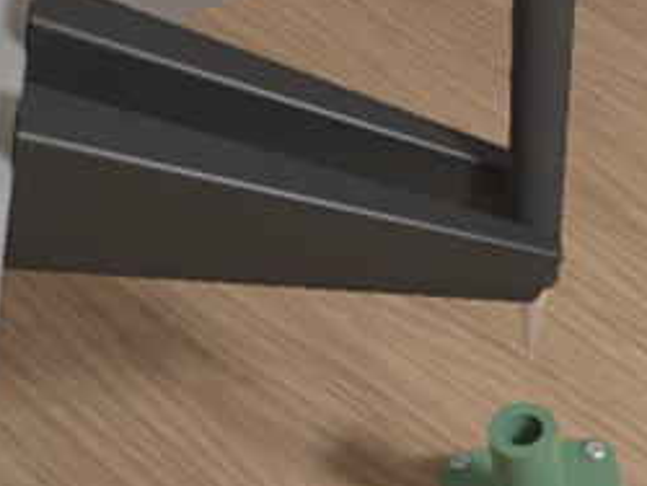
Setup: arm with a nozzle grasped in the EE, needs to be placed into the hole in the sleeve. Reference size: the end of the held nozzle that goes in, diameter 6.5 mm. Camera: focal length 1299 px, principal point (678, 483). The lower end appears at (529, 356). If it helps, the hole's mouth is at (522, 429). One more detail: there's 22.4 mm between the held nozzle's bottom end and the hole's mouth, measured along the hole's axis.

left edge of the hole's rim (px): (501, 431)
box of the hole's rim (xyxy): [501, 413, 543, 446]
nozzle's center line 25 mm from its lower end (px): (533, 264)
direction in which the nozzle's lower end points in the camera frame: [-0.12, 0.65, 0.75]
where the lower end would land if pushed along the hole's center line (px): (535, 422)
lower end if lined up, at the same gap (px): (515, 363)

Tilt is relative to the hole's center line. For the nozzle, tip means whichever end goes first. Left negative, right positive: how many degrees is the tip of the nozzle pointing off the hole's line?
-6°

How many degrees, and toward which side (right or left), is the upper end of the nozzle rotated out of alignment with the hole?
6° to the right

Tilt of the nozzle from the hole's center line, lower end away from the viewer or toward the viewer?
toward

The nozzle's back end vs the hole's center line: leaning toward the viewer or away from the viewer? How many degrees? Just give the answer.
4° away

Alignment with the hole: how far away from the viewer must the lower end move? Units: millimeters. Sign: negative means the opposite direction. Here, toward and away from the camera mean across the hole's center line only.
-1.8

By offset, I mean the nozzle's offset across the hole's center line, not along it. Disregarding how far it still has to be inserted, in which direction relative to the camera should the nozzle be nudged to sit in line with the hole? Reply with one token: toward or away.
toward
